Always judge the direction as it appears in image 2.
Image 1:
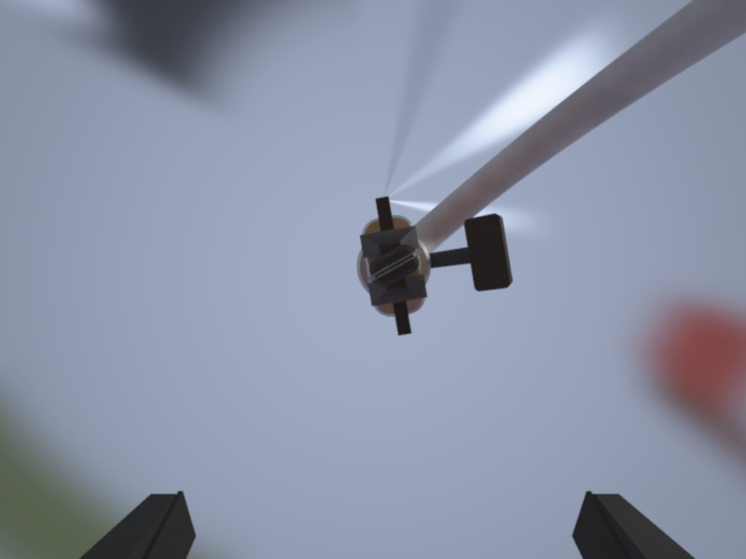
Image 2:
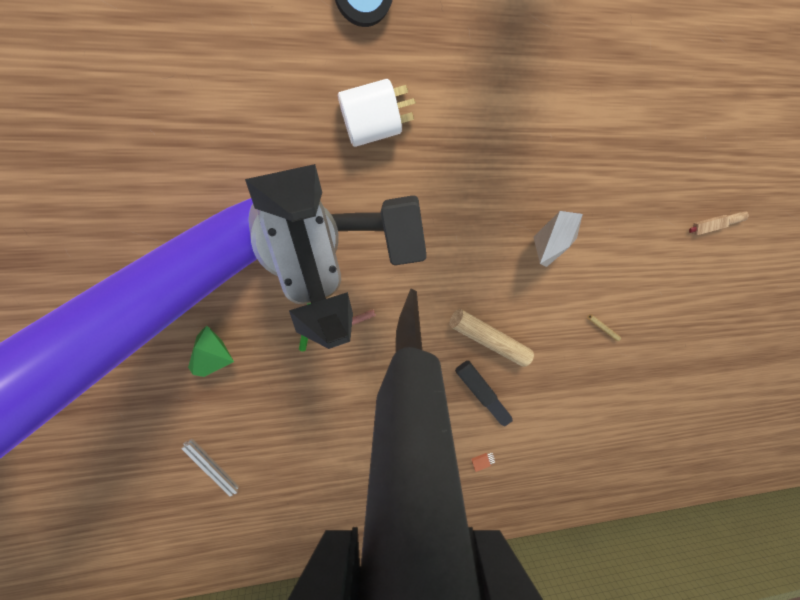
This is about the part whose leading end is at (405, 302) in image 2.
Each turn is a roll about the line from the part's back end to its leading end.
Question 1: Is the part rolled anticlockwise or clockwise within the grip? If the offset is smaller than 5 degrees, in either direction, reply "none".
Clockwise
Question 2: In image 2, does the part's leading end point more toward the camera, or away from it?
Away
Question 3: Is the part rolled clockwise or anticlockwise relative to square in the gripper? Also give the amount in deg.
19.7 degrees clockwise
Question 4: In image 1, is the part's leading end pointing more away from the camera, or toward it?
Toward
